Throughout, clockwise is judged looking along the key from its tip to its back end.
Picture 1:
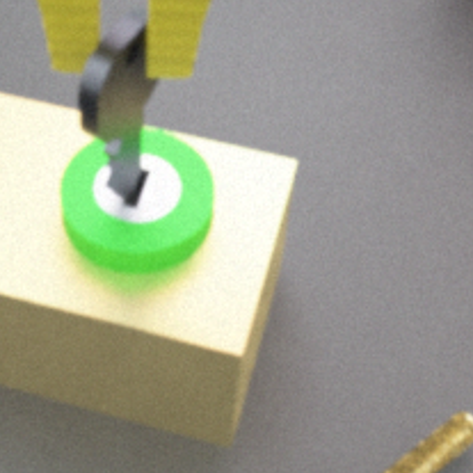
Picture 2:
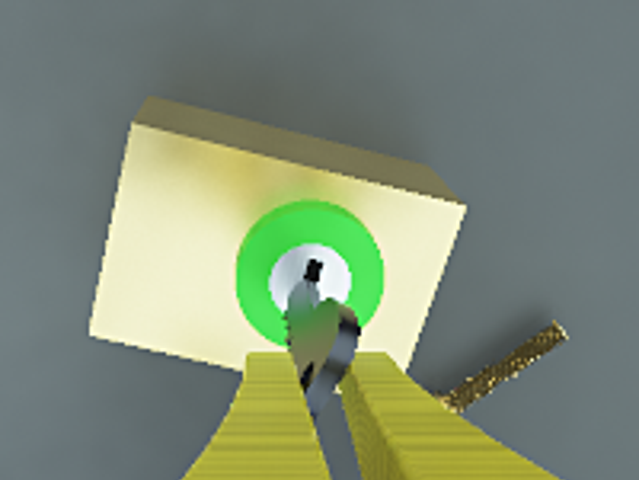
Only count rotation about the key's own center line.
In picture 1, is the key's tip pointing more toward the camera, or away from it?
Away
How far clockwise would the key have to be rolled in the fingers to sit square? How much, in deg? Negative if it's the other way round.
29
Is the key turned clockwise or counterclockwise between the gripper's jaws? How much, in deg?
Counterclockwise, 29°
